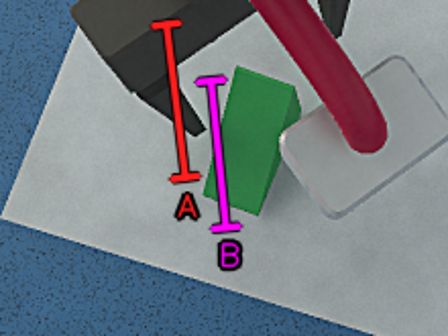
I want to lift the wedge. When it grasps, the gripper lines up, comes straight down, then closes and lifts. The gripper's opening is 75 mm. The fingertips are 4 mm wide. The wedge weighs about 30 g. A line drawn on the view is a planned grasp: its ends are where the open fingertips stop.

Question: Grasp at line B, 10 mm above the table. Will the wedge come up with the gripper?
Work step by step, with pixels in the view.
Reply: Open fingertips: (211, 80) and (226, 227)
Way in: clear.
The fingers overlap it by 8 mm from their tips.
They meet a corner or a slope.
That's too steep for friction to hold.
Answer: No
